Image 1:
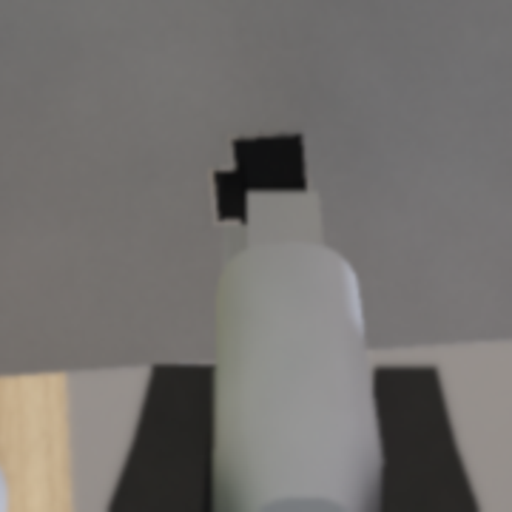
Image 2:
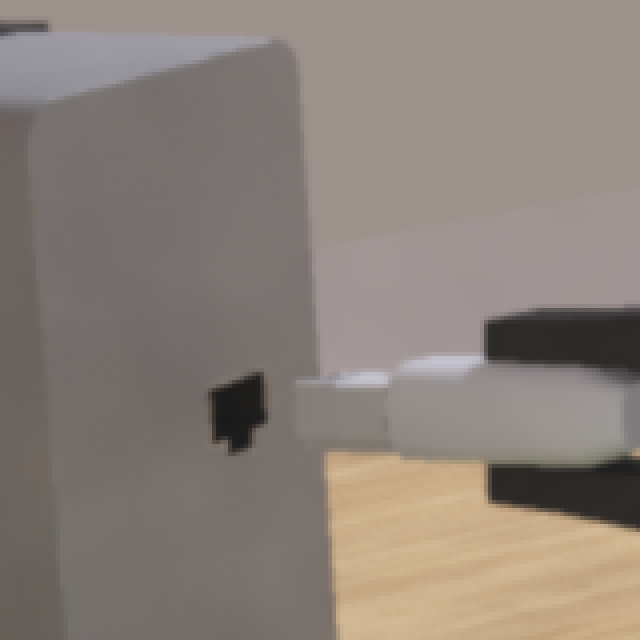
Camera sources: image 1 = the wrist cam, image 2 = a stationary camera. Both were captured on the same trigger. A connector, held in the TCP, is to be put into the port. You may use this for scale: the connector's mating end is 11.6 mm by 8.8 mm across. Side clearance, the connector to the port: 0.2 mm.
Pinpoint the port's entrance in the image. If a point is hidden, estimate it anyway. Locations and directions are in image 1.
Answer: (272, 192)
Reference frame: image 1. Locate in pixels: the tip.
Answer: (282, 247)
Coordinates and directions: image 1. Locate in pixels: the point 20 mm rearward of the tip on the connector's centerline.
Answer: (289, 360)
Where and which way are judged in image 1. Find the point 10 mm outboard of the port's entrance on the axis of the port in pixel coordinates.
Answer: (270, 237)
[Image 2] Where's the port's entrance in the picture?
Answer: (238, 407)
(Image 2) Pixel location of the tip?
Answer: (319, 404)
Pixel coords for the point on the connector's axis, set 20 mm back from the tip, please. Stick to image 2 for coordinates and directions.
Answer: (455, 408)
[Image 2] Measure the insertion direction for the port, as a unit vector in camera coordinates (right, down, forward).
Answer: [-0.85, -0.02, 0.52]
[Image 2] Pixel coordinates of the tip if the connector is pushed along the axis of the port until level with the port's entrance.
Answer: (237, 398)
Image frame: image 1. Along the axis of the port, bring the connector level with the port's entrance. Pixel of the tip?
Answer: (283, 191)
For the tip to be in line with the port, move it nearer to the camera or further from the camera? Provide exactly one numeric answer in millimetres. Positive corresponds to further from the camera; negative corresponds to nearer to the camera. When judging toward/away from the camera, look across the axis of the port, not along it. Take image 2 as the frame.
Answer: 0.3
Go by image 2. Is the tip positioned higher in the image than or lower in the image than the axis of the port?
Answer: higher
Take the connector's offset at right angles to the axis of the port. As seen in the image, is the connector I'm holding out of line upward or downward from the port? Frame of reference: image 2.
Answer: upward
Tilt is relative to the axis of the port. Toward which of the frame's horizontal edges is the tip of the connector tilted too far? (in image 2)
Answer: Toward the bottom edge
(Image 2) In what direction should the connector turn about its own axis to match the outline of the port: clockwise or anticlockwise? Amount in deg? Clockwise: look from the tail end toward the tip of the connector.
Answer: 5 deg anticlockwise
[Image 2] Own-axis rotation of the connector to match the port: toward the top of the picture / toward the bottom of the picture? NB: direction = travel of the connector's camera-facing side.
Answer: down
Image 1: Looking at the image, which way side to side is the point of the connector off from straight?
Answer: Left
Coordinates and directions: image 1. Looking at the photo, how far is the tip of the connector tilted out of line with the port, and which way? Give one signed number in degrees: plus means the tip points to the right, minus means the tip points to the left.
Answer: -2°
